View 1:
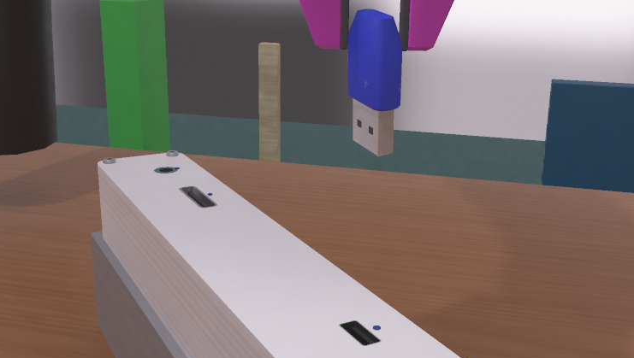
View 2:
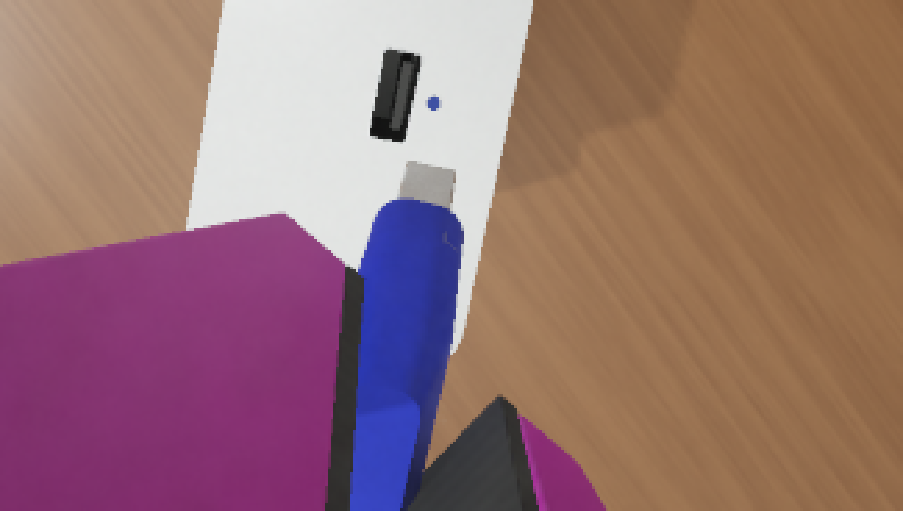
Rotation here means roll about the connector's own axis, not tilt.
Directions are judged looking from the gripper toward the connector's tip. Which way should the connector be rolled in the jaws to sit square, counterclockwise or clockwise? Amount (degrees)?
Clockwise, 31.3°
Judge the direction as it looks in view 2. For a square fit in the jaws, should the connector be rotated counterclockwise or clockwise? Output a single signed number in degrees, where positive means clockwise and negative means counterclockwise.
31.3
